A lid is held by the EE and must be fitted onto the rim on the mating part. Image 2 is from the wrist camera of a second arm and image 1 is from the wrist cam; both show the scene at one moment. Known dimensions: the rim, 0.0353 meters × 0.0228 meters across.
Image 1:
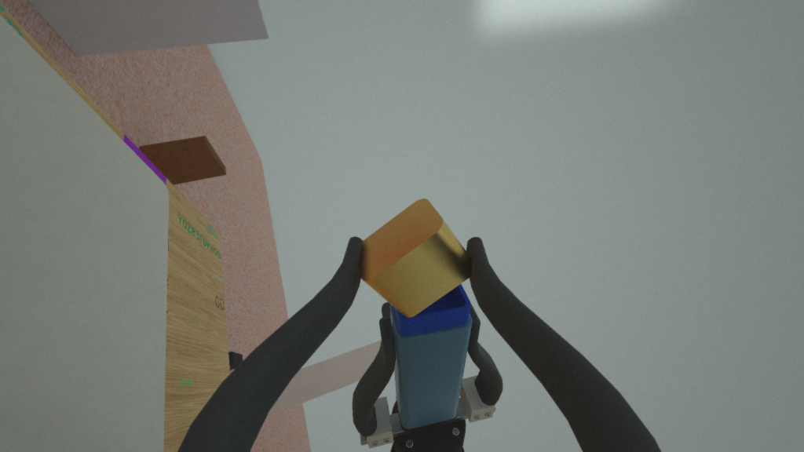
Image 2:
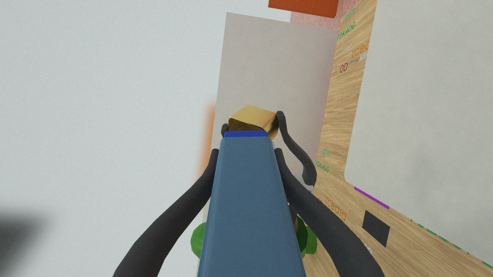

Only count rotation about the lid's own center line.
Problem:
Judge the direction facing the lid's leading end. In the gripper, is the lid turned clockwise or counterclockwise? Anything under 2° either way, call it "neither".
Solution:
clockwise
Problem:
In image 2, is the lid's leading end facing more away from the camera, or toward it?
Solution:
toward
